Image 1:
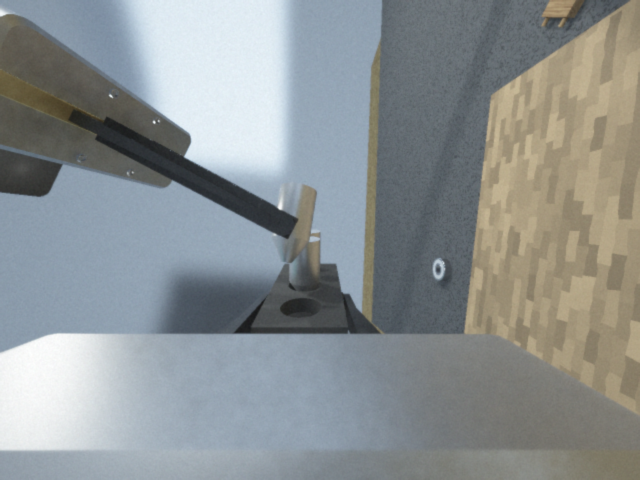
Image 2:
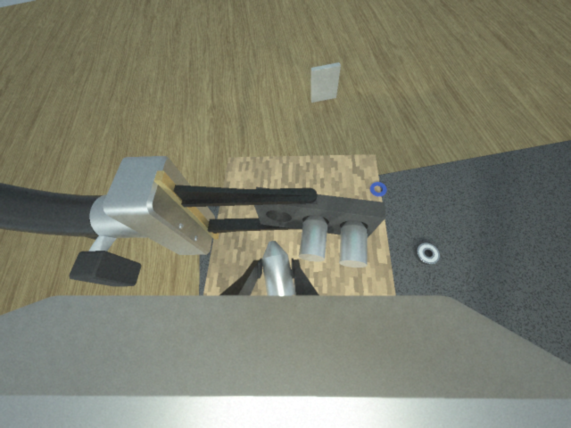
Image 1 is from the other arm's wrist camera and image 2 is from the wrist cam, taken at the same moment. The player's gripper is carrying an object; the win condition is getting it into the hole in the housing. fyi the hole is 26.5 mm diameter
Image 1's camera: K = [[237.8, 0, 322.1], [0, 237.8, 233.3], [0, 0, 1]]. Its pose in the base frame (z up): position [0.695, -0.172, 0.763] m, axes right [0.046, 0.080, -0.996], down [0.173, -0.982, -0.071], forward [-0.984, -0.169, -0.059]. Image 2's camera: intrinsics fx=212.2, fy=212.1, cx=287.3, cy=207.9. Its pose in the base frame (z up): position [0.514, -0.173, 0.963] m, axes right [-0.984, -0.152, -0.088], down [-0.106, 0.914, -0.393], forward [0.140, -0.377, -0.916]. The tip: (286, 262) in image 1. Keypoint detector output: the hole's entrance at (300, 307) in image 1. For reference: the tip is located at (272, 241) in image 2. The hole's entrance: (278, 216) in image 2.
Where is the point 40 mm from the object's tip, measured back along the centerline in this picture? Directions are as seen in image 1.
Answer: (297, 201)
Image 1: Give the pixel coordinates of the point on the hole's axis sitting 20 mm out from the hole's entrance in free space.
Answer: (300, 277)
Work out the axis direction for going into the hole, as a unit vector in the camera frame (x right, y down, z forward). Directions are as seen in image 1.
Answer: [0.00, 0.98, 0.17]
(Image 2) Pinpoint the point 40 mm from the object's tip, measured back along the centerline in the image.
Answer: (280, 287)
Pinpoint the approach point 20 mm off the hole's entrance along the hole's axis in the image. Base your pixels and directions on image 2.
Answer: (275, 234)
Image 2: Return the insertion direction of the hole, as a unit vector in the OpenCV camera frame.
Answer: [0.16, -0.88, 0.45]
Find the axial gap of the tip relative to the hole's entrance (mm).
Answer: 29.8 mm
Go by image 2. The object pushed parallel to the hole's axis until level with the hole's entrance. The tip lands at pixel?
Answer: (277, 212)
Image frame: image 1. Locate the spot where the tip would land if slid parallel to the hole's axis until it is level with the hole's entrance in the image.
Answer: (287, 307)
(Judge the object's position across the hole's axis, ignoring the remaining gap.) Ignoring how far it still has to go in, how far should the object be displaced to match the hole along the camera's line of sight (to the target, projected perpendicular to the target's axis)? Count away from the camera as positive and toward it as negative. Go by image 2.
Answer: +8.3 mm
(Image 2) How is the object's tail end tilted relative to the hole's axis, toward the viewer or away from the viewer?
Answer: Away
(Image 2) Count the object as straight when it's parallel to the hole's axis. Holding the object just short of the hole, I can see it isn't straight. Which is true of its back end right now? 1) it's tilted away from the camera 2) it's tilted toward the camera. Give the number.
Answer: 1
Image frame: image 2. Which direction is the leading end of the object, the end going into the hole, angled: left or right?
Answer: left
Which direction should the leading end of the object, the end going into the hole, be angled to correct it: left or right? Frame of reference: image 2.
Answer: right
